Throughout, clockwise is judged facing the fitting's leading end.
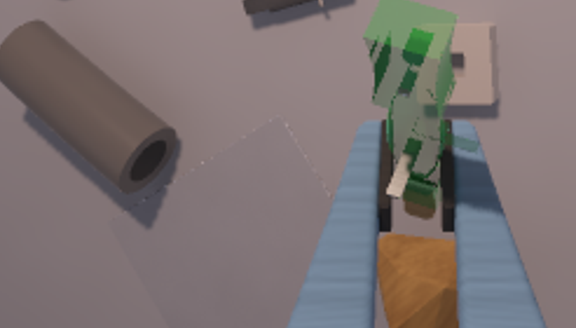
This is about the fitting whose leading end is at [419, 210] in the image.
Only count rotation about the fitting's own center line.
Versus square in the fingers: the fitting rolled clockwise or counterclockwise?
counterclockwise
